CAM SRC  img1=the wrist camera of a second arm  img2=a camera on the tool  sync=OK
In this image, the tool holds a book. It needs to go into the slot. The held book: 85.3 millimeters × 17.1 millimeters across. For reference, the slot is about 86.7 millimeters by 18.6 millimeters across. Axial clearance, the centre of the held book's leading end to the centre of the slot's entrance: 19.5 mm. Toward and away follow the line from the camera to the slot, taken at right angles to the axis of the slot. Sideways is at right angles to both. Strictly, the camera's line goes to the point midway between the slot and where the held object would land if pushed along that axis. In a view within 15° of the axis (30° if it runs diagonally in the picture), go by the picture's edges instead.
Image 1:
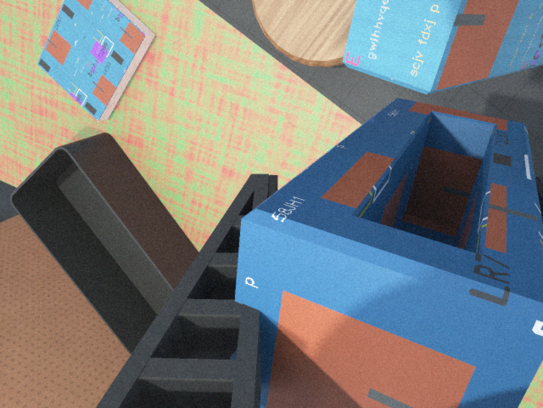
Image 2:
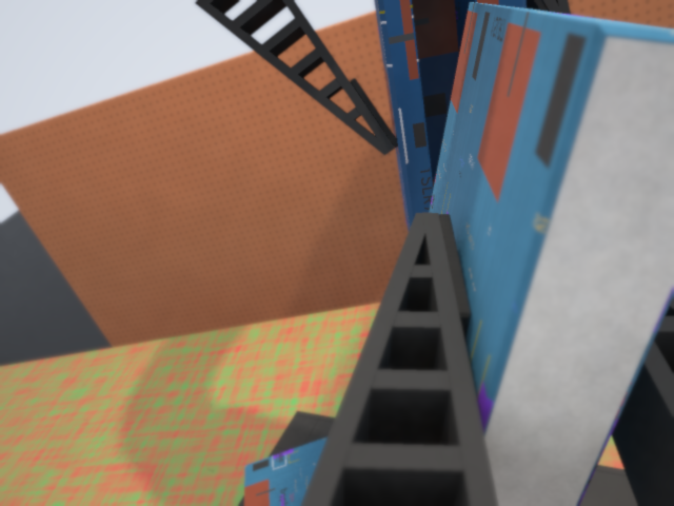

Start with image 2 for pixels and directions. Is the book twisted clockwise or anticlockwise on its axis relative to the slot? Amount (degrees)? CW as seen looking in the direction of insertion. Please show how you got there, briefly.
Across its leading end, its midline runs from (442, 155) to (493, 162)
Matched to the slot, that would run from (441, 162) to (493, 155)
So it's rolled about 17° clockwise
So: Clockwise, 17°

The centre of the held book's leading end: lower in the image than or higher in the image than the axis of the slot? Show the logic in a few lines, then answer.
Leading end at (467, 158), slot at (453, 109)
Gap along the axis ≈ 19.5 mm
Pushed straight in, it lands at (456, 141)
Its miss has a component of 32.2 px toward the bottom of the picture
Scale that way ≈ 3.02 px/mm
Offset = 32.2 / 3.02 = 10.7 mm
So: Lower

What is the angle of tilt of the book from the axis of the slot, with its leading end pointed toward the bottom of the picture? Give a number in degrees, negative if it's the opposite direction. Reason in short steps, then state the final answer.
Leading end at (467, 158)
50 mm back along its center line: (492, 222)
If it were straight, that would be at (510, 228)
The difference has a component of 5.4 px toward the top of the picture
At about 4.16 px/mm, that's 5.4 / 4.16 = 1.3 mm
Its back end leans asin(1.3 / 50) = 1° that way, so its leading end points toward the bottom of the picture
So: 1

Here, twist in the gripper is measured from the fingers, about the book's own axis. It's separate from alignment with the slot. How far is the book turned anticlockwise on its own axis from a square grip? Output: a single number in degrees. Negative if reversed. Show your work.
Across its leading end, its midline runs from (442, 155) to (493, 162)
Square in the fingers, that would run from (441, 158) to (493, 159)
So it's rolled about 6° clockwise
So: -6

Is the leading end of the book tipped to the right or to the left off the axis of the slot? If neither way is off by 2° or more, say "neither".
Right

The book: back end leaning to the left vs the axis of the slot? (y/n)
Yes
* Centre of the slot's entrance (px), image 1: (447, 154)
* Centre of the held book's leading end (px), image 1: (475, 63)
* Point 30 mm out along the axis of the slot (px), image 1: (489, 15)
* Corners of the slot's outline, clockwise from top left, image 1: (433, 111), (494, 124), (479, 252), (355, 214)
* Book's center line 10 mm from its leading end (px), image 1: (493, 18)
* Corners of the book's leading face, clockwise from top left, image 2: (471, 3), (529, 10), (464, 282), (418, 276)
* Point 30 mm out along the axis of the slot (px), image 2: (471, 133)
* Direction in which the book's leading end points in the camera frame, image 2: [0.11, -0.44, 0.89]
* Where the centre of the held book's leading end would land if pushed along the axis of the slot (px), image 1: (451, 143)

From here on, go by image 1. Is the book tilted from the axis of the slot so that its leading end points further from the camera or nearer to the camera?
Further

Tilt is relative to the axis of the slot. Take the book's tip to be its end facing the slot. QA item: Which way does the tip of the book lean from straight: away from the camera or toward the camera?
The tip leans 2° away from the camera.

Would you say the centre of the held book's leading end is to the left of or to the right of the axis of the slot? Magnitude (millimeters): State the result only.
Right, 0.2 mm
